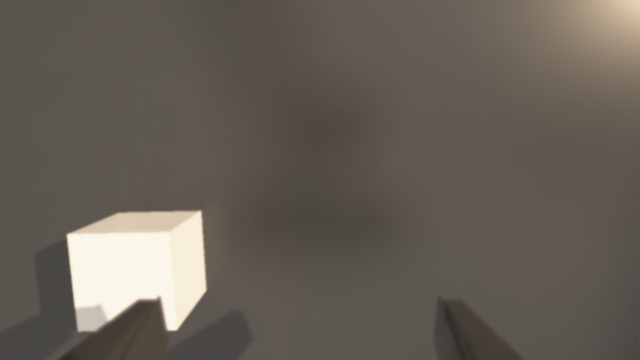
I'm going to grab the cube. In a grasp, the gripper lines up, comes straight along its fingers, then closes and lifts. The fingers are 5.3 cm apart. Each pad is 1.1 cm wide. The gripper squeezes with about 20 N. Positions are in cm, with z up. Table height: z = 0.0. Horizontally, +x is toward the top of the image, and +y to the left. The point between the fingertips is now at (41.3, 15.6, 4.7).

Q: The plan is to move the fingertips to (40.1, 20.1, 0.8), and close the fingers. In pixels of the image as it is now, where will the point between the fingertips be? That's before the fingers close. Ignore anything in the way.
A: (156, 291)

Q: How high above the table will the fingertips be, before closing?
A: 0.8 cm

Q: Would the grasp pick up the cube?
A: Yes

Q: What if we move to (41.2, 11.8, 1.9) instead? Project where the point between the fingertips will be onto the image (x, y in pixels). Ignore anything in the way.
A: (450, 272)

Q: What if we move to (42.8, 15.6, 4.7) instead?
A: (299, 241)
